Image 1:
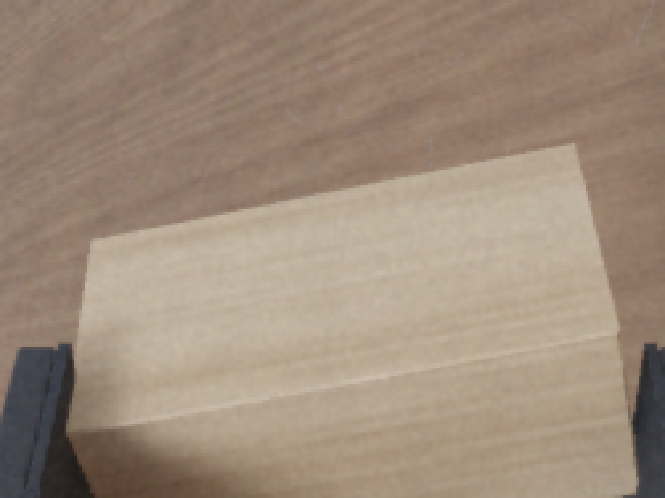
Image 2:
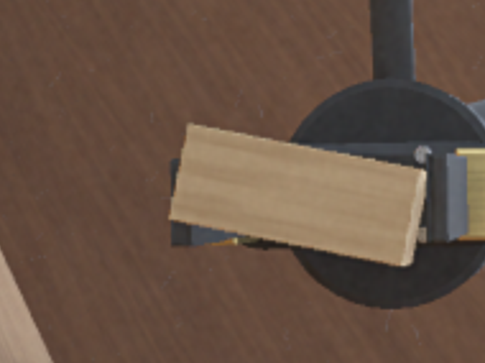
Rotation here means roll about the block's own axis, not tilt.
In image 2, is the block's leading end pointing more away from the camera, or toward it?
Toward
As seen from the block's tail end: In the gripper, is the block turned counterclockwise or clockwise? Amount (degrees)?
Counterclockwise, 12°
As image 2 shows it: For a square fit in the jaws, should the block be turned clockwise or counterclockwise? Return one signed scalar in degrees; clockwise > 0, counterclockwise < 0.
-12
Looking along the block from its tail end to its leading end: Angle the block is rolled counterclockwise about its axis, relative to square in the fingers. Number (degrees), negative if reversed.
12
